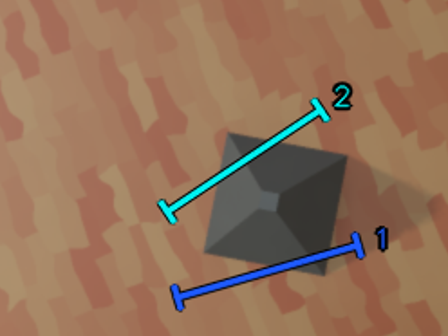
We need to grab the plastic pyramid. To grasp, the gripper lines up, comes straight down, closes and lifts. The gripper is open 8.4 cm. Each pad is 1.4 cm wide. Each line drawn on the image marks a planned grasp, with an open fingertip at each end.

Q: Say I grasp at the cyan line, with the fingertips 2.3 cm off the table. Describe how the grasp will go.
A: It slips out of the fingers as they lift.
